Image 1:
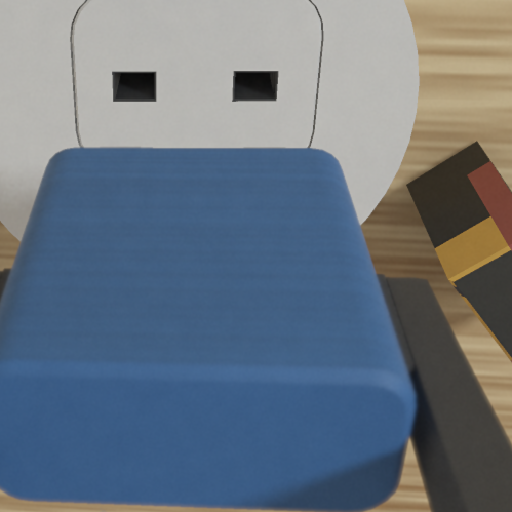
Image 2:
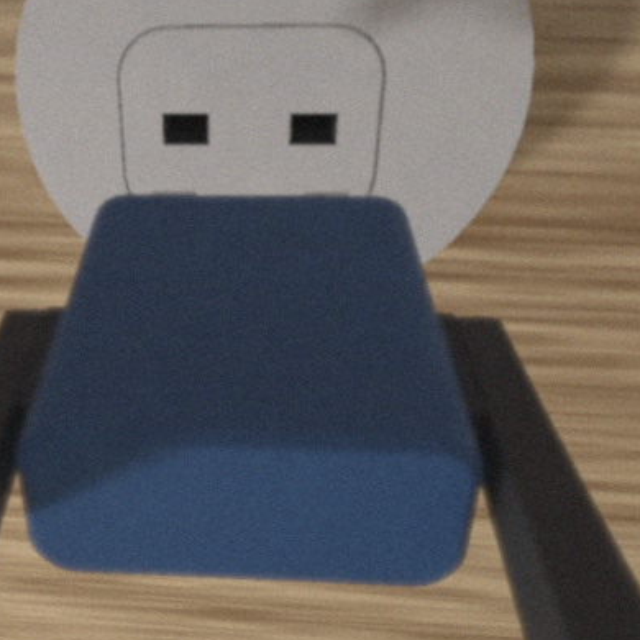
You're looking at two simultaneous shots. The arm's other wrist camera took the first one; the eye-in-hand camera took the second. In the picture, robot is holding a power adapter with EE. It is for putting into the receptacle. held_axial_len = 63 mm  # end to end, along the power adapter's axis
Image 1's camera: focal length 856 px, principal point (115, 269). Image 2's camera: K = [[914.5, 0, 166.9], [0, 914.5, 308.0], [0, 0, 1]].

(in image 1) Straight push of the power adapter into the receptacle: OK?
Yes. It's lined up and straight, so slide it straight in.

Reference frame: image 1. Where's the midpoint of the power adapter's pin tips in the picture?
(191, 156)

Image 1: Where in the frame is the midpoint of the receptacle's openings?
(194, 86)

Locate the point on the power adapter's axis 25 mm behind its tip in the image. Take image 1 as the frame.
(190, 239)

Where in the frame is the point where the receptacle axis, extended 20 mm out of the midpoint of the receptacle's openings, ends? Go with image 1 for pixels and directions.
(193, 130)

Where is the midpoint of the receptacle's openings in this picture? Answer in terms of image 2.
(249, 129)

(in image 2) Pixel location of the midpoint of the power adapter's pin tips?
(249, 202)

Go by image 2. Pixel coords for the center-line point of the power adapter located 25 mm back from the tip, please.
(247, 292)

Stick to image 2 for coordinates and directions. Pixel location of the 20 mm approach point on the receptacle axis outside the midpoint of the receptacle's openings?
(248, 177)

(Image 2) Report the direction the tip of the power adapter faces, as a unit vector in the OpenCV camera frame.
[0.08, -0.54, 0.84]

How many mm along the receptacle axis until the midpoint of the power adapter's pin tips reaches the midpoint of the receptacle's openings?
29.4 mm

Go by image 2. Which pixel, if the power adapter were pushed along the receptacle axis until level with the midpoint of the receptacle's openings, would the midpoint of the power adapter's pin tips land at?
(250, 127)

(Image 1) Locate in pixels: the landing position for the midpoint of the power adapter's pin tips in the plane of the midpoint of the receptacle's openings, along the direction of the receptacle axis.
(193, 88)

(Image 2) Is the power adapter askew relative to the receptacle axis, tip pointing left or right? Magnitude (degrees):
0°
